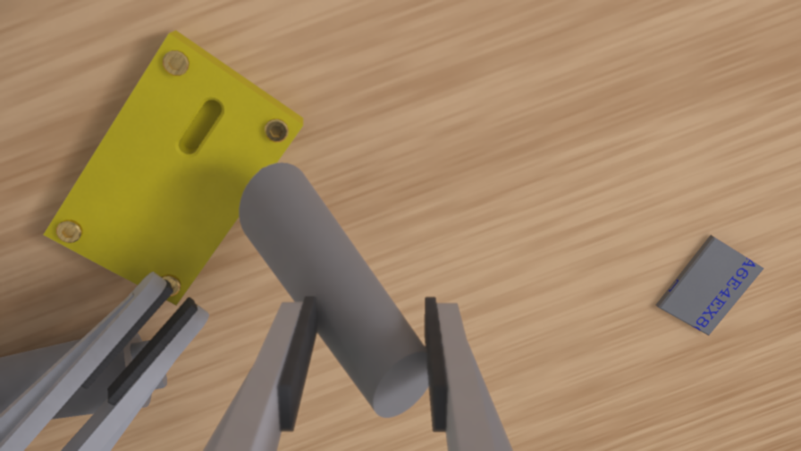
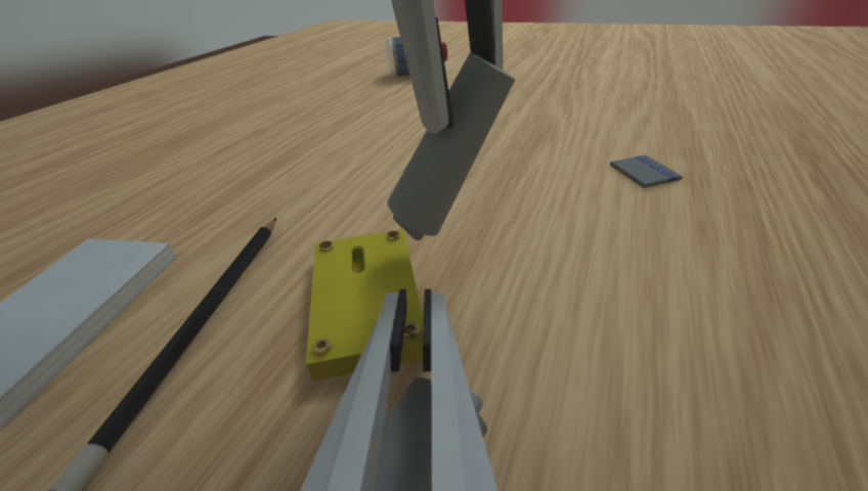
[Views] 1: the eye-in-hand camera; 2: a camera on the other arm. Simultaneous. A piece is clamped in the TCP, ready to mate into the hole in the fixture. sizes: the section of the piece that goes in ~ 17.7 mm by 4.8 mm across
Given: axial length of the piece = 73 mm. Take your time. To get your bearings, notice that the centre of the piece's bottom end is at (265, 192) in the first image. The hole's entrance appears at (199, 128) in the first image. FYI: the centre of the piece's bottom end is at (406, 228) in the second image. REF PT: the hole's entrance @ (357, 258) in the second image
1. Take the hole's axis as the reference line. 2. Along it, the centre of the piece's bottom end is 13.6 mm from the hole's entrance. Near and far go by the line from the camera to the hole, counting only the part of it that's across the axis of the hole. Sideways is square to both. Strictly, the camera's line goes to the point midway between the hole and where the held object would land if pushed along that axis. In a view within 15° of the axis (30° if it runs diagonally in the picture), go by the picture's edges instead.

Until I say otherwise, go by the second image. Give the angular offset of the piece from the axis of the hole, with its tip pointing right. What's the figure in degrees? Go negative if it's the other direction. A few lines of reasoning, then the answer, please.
Tip at (406, 228)
50 mm back along its center line: (461, 124)
If it were straight, that would be at (392, 114)
The difference has a component of 68.0 px right
At about 2.7 px/mm, that's 68.0 / 2.7 = 25.2 mm
Its back end leans asin(25.2 / 50) = 30° that way, so its tip points left
So: -30

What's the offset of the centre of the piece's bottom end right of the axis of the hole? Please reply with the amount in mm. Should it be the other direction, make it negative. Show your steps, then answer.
Tip at (406, 228), hole at (357, 258)
Gap along the axis ≈ 13.6 mm
Pushed straight in, it lands at (409, 252)
Its miss has a component of 52.2 px right
Scale that way ≈ 2.22 px/mm
Offset = 52.2 / 2.22 = 23.5 mm
So: 23.5

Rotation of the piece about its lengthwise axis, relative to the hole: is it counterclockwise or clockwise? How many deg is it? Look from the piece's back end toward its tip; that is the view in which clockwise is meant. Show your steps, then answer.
Across its tip, its midline runs from (394, 216) to (419, 240)
Matched to the hole, that would run from (404, 218) to (409, 239)
So it's rolled about 37° counterclockwise
So: 37° counterclockwise

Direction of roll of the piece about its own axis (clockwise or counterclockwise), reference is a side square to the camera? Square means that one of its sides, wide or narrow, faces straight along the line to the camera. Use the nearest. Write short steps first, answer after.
Across its tip, its midline runs from (394, 216) to (419, 240)
Square to the camera, that would run from (389, 219) to (423, 237)
So it's rolled about 31° clockwise
So: clockwise

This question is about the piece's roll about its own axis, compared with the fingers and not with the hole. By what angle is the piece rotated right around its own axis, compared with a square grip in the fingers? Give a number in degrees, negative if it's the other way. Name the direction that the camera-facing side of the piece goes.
-7
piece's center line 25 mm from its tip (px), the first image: (304, 246)
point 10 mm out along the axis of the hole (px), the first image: (194, 136)
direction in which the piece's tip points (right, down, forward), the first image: [-0.52, -0.57, 0.63]
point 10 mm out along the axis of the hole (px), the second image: (353, 241)
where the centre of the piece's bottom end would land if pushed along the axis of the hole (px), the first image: (268, 177)
